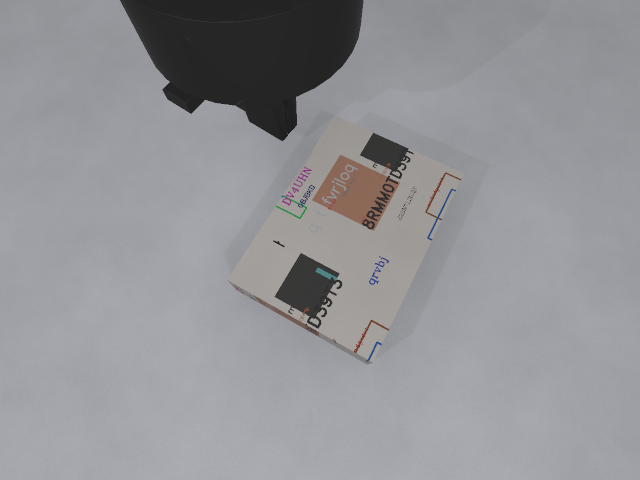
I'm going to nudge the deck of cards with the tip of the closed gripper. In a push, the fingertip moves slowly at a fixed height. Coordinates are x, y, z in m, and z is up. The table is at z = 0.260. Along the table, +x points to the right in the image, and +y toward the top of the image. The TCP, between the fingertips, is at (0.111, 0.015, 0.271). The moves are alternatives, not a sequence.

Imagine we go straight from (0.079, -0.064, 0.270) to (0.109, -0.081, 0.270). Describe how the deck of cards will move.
It slides, and turns counterclockwise by about 20° (seen from above).

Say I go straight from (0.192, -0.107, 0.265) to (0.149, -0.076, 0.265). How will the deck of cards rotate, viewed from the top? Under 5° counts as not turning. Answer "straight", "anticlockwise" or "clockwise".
clockwise

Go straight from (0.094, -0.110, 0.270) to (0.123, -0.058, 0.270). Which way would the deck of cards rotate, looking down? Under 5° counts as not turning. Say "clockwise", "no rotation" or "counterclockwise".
clockwise

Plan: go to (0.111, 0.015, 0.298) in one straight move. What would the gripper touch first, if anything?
Nothing

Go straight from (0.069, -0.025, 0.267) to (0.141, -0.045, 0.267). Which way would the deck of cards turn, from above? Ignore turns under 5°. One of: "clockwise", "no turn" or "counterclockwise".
no turn

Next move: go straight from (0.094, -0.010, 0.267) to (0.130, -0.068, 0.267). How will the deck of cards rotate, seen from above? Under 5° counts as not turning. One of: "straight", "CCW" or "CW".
CCW
